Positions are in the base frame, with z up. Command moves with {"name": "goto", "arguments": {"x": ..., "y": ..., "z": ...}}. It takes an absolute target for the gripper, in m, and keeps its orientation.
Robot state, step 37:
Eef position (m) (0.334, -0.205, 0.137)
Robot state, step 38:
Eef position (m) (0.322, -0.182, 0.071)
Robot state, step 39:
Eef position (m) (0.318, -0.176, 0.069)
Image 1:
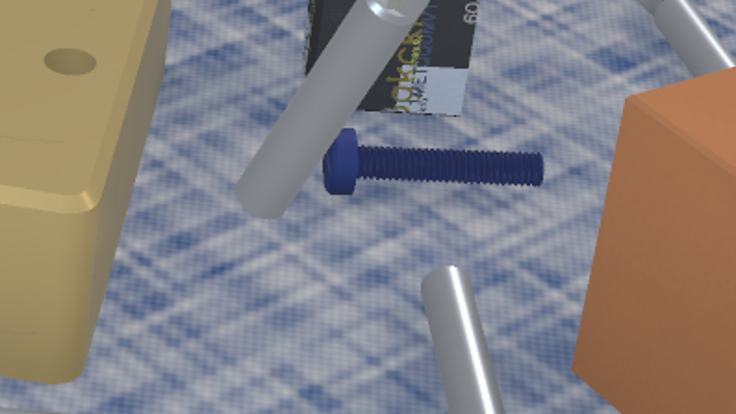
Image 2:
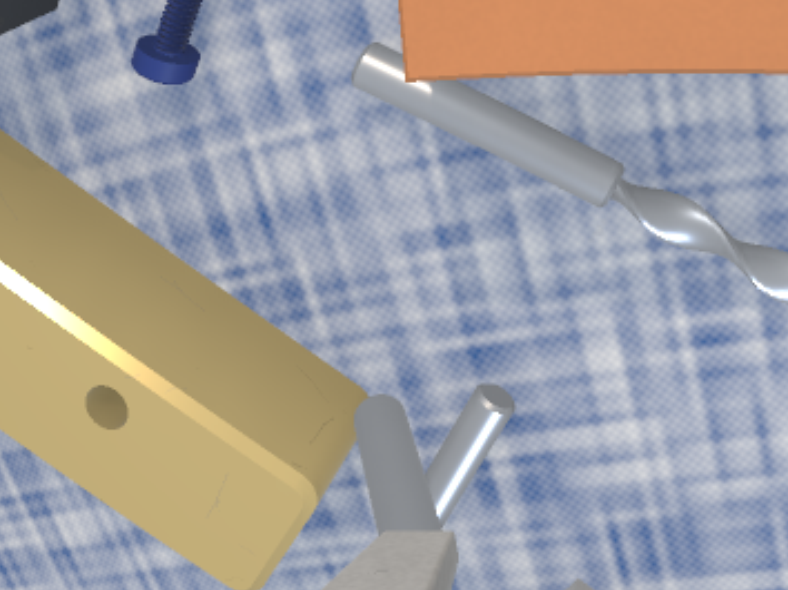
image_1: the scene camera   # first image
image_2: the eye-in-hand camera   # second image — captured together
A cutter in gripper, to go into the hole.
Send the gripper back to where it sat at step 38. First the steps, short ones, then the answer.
Now at (0.318, -0.176, 0.069)
Move by (0.004, -0.006, 0.002)
x: 0.318 + 0.004 = 0.322
y: -0.176 - 0.006 = -0.182
z: 0.069 + 0.002 = 0.071
Final answer: {"name": "goto", "arguments": {"x": 0.322, "y": -0.182, "z": 0.071}}

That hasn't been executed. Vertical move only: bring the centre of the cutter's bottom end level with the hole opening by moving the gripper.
{"name": "goto", "arguments": {"x": 0.318, "y": -0.176, "z": 0.064}}
